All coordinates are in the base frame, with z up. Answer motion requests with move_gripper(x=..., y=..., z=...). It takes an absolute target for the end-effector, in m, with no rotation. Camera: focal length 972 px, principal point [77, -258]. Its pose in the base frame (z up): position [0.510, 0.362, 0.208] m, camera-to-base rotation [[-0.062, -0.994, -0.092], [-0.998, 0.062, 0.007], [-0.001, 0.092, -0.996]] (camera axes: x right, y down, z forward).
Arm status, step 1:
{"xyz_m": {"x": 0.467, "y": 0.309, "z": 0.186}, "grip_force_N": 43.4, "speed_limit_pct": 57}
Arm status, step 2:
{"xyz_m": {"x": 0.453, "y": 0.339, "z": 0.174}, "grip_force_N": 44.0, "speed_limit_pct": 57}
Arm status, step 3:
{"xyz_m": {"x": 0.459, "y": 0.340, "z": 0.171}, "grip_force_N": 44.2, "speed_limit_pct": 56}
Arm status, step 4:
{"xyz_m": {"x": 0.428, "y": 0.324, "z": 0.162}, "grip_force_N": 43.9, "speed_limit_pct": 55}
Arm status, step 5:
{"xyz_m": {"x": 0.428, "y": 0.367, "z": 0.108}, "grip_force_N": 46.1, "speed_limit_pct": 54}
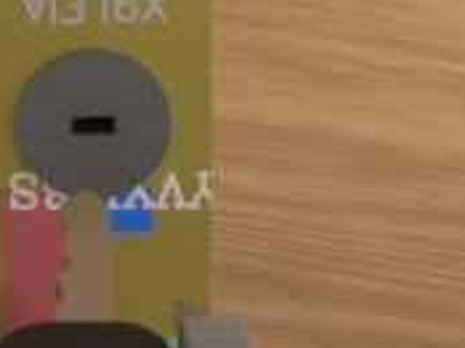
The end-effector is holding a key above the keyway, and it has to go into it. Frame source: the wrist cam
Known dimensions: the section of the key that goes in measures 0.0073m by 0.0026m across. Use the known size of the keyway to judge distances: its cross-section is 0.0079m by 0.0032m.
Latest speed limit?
54%
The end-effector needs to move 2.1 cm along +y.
move_gripper(x=0.428, y=0.388, z=0.108)
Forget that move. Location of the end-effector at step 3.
{"x": 0.459, "y": 0.340, "z": 0.171}
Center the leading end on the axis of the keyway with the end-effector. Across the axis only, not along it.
move_gripper(x=0.423, y=0.365, z=0.108)
